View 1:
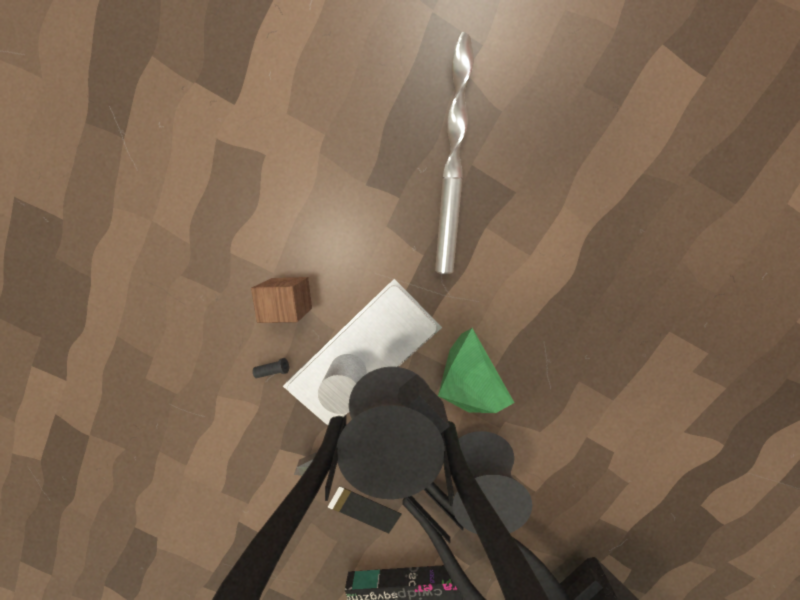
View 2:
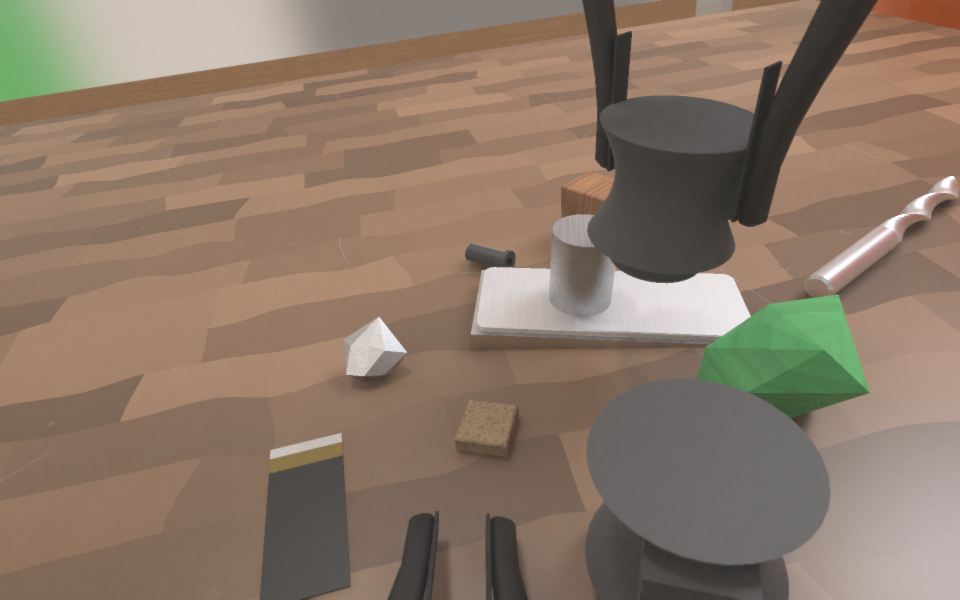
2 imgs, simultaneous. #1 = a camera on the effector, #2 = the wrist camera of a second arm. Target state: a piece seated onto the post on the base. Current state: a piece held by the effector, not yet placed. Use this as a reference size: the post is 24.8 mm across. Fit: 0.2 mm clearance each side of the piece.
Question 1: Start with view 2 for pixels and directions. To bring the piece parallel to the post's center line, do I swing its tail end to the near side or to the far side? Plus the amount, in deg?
far side, 1°

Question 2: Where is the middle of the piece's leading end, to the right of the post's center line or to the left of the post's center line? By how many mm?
right, 25 mm

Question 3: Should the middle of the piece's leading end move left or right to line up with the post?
left

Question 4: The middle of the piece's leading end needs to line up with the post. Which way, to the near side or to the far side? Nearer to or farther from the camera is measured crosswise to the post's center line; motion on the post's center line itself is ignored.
far side

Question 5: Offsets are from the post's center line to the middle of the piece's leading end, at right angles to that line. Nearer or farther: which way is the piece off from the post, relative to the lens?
Nearer

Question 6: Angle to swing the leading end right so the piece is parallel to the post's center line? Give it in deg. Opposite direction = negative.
1
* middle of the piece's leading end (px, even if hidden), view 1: (391,397)
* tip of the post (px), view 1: (339,394)
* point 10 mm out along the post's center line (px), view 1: (335,404)
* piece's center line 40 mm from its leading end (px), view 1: (390,443)
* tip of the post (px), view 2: (586,229)
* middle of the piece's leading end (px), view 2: (654,257)
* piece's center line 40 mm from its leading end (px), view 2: (677,143)
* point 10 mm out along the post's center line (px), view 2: (588,205)
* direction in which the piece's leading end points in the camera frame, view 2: [0.02, 0.80, 0.60]
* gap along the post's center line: 2 mm
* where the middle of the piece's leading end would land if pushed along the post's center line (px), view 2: (653,262)
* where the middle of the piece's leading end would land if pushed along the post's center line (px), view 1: (391,395)
